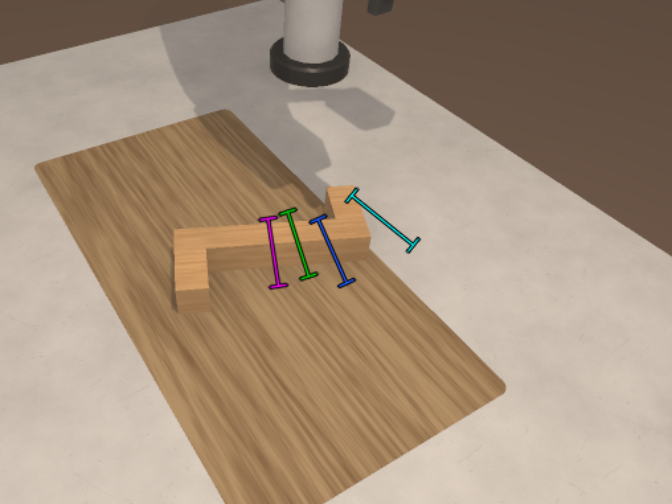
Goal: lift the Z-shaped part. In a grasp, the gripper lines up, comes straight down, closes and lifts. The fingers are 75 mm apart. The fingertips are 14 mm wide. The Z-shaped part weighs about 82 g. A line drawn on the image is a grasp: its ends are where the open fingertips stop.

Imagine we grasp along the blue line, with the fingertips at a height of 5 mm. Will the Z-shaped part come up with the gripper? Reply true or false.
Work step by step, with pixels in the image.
Open fingertips: (318, 219) and (346, 283)
Way in: clear.
The fingers overlap it by 20 mm from their tips.
Width at the pads: 24 mm
Once gripped, the pads press on it about 5° from head-on.
Weight: about 82 g
Center of mass: (272, 245), 49 mm horizontally from the middle of where it's gripped
The pads can hold that.
Answer: true
